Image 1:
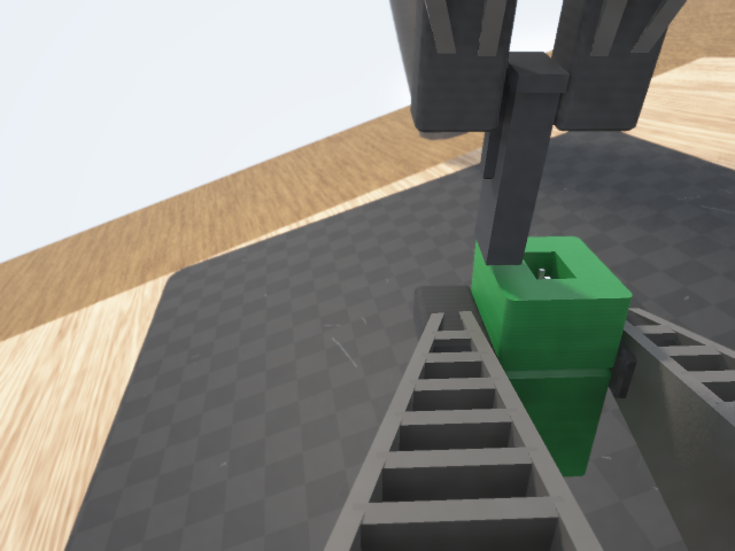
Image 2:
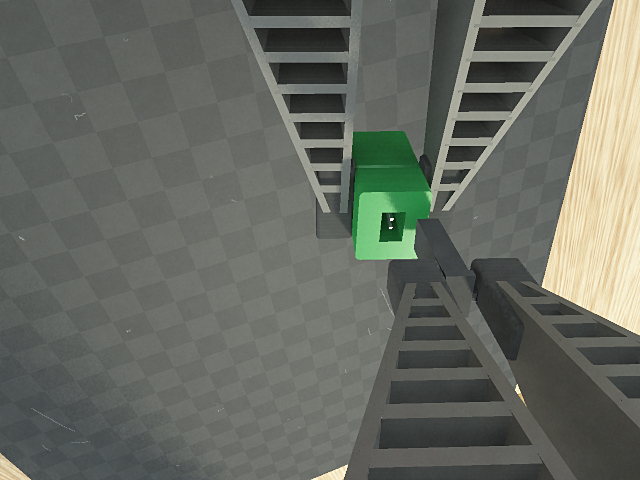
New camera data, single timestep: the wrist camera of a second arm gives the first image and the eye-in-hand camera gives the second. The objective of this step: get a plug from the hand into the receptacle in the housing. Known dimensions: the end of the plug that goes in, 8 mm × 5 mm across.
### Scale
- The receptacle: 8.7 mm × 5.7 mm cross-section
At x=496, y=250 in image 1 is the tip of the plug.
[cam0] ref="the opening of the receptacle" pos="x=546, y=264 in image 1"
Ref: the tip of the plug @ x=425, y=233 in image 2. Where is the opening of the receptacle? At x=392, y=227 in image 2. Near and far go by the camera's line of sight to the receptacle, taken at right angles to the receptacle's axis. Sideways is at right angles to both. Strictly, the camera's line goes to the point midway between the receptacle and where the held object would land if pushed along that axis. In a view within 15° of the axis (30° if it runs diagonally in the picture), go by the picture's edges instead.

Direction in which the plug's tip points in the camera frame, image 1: [-0.01, 0.80, 0.60]
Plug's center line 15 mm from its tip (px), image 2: x=442, y=266

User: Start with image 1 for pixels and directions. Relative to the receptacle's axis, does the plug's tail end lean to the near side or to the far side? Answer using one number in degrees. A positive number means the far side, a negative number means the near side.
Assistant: -8

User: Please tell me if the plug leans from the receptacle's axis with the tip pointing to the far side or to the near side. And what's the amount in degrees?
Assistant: 8° to the far side
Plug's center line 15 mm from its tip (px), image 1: x=515, y=152
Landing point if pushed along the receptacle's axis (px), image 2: x=423, y=227
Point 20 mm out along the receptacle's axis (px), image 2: x=408, y=283

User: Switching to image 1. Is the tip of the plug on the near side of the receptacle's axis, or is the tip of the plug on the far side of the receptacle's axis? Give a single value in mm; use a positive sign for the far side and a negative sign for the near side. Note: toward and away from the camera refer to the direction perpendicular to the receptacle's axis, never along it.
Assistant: -2.4

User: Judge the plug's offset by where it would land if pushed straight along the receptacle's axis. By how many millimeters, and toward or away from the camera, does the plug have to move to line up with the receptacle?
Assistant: 2.4 mm away from the camera.

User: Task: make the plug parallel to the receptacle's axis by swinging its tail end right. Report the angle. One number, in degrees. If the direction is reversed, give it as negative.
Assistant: -4
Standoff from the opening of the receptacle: 2.5 mm
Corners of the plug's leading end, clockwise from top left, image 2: x=416, y=218, x=438, y=218, x=434, y=247, x=413, y=248
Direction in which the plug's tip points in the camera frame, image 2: [-0.03, -0.47, 0.88]
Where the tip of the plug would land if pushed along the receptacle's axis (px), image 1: x=494, y=265

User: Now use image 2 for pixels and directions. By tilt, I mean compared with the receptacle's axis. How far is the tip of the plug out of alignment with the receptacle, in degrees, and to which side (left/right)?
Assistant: 3 degrees, left

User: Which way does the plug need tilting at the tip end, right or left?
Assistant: Right

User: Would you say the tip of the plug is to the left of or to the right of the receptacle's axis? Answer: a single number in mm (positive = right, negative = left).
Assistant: +7.0
